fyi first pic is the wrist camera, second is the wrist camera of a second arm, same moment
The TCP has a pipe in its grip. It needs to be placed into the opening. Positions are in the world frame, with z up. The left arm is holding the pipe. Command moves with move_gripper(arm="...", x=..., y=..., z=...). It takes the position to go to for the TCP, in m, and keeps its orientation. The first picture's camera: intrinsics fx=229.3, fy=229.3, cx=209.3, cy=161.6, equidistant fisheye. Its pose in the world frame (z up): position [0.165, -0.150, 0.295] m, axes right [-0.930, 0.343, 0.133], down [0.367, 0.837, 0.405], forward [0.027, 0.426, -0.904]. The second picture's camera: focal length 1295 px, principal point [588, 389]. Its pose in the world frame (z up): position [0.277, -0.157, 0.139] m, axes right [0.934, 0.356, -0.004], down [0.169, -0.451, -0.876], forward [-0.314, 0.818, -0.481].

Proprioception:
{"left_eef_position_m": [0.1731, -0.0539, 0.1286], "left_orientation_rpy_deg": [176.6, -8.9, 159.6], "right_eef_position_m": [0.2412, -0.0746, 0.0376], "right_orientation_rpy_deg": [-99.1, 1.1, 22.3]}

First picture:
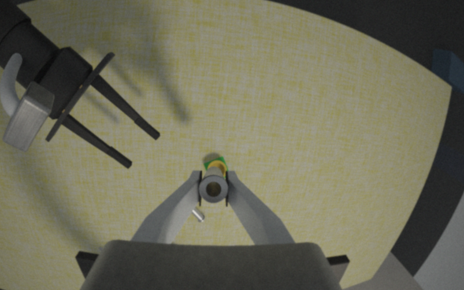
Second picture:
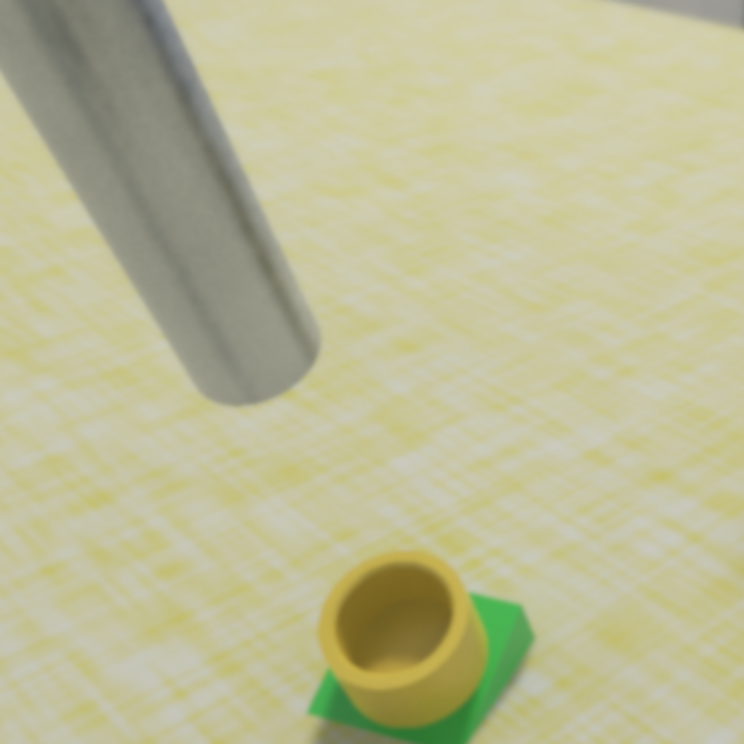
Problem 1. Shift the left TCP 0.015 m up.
move_gripper(arm="left", x=0.1731, y=-0.0539, z=0.1436)
